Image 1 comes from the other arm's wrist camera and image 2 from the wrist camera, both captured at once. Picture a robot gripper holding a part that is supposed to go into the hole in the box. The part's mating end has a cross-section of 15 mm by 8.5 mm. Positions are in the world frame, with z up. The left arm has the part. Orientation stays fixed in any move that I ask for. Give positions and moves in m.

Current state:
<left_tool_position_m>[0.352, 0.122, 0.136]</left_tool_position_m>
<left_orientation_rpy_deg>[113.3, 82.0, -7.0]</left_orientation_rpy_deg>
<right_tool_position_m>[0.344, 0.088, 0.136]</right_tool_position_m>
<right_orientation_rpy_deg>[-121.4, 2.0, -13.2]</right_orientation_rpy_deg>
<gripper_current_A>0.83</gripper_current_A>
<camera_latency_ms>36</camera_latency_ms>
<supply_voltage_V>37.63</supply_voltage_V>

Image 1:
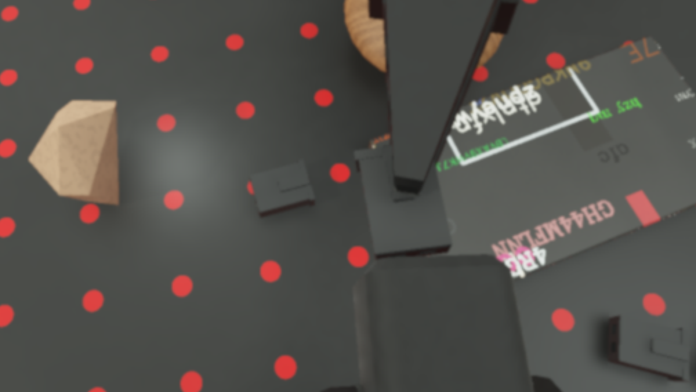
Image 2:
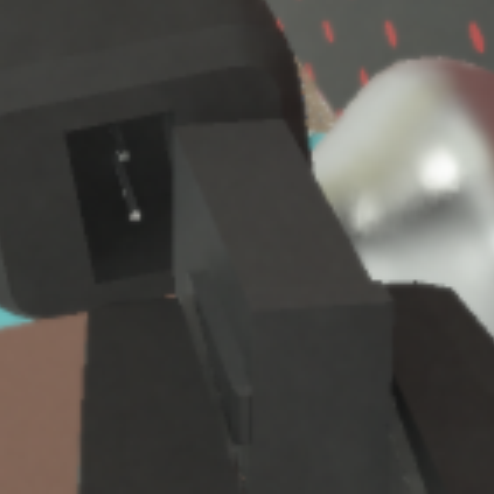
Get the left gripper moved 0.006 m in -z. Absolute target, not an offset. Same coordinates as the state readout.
[0.352, 0.122, 0.130]
